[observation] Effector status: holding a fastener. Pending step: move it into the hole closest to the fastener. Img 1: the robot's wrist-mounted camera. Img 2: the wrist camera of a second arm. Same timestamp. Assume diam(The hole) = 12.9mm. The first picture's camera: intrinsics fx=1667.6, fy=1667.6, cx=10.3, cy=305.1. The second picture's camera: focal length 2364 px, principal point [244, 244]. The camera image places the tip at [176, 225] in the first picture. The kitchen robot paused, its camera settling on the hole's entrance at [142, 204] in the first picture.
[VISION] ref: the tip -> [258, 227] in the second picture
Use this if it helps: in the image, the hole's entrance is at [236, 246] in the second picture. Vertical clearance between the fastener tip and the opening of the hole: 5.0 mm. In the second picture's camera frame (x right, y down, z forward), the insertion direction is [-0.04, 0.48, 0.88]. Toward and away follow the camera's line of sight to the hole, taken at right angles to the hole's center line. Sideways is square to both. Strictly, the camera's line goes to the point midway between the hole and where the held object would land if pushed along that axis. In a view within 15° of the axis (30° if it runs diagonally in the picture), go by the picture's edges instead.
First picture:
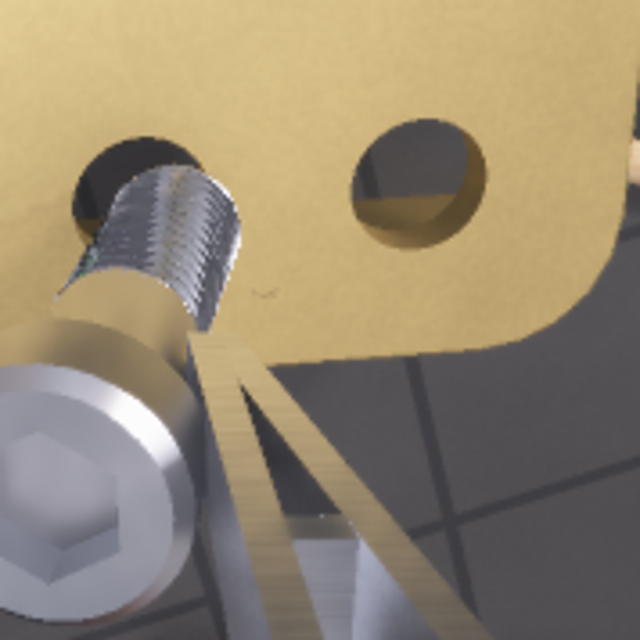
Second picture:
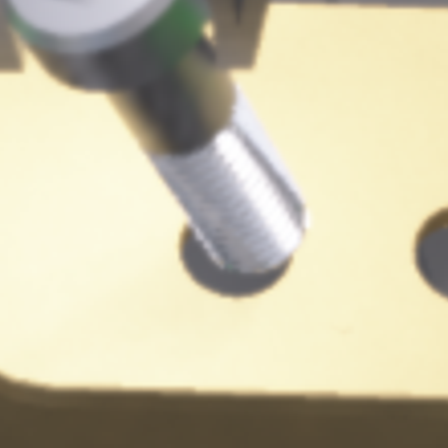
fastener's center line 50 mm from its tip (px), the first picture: [46, 503]
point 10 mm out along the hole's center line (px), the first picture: [161, 244]
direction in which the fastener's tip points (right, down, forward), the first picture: [0.25, -0.39, 0.89]
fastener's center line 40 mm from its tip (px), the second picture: [130, 24]
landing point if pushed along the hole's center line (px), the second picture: [256, 249]
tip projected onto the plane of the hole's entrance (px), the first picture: [166, 205]

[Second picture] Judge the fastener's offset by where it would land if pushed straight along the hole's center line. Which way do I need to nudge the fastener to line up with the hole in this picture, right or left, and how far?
Left, 2.2 mm

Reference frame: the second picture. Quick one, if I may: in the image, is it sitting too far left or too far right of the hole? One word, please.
right

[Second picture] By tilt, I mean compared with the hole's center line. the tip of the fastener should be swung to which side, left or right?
left

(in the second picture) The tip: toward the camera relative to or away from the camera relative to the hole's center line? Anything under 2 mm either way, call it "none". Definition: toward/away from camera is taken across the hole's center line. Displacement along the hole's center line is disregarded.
none

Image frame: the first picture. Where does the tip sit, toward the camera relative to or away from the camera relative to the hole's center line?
away

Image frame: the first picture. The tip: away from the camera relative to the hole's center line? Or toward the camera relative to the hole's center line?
away

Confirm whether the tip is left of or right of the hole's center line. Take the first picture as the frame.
right

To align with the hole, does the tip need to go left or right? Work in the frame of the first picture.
left
